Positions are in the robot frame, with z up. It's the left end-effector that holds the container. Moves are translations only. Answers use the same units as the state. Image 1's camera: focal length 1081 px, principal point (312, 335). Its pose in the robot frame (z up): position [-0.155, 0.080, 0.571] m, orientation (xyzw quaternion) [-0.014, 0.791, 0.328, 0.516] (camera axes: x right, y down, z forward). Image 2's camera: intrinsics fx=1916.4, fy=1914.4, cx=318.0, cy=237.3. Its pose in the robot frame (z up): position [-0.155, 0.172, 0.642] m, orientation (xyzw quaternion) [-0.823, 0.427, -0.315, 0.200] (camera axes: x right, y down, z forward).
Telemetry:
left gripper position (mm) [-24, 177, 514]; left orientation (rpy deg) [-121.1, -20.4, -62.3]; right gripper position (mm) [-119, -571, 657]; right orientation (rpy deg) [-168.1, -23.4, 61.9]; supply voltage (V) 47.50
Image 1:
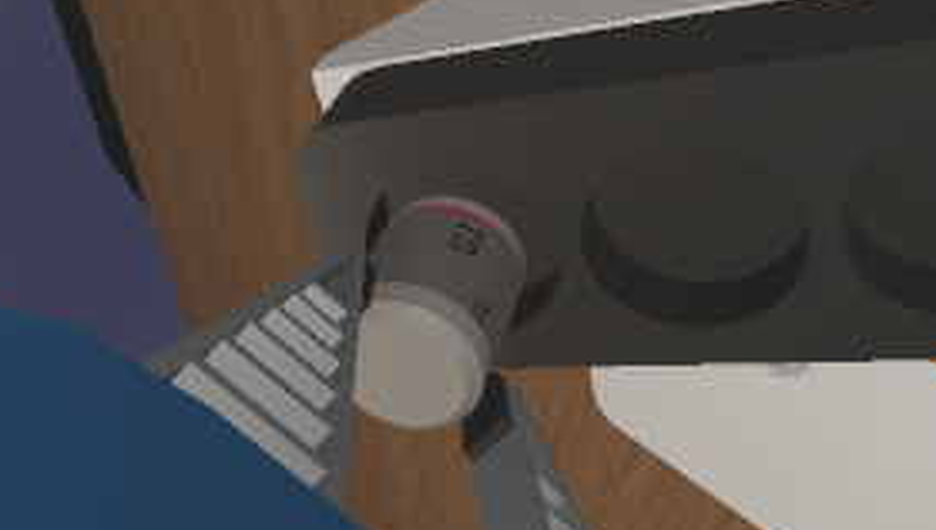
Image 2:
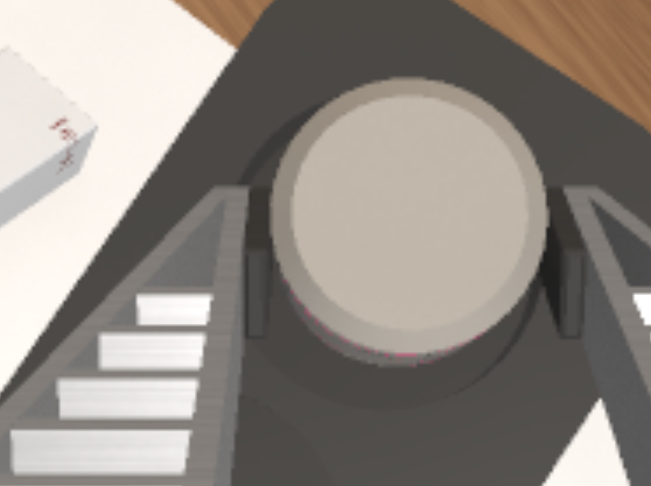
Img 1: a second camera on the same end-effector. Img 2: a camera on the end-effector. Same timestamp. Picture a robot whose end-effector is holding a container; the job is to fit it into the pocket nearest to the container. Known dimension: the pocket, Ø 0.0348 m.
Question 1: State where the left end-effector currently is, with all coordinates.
[-24, 177, 514]
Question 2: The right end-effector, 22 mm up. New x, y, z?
[-119, -571, 679]
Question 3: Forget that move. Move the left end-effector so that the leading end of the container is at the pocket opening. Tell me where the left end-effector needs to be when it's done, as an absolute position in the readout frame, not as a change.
[-24, 178, 514]
